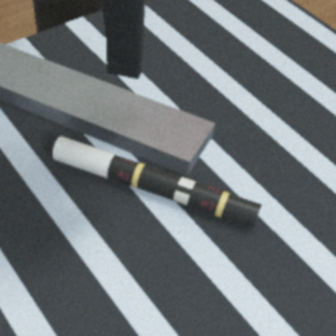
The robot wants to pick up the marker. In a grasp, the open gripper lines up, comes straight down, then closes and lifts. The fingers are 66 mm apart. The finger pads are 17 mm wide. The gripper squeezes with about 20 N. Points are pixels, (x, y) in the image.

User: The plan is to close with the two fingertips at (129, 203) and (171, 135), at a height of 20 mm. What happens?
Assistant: The fingers miss it, and close on air.
